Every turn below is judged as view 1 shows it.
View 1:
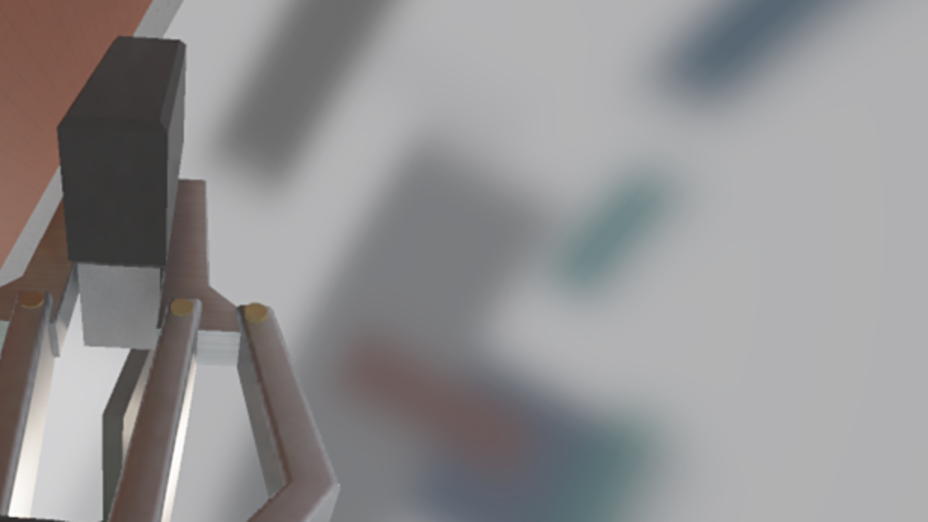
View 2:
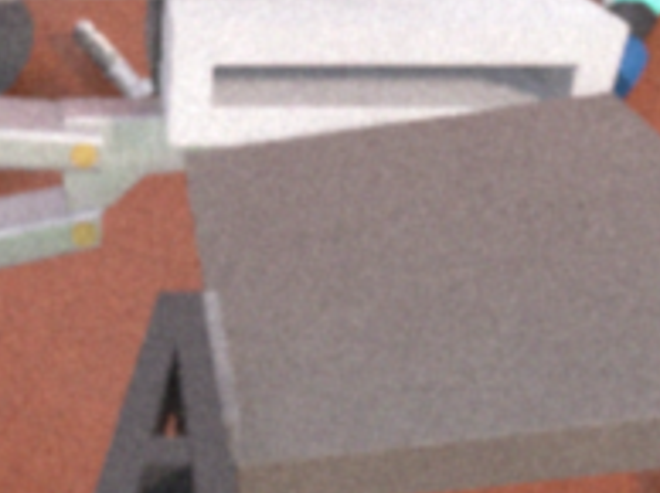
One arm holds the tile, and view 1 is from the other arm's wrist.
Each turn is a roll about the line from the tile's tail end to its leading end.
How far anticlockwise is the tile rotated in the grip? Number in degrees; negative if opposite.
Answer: -9
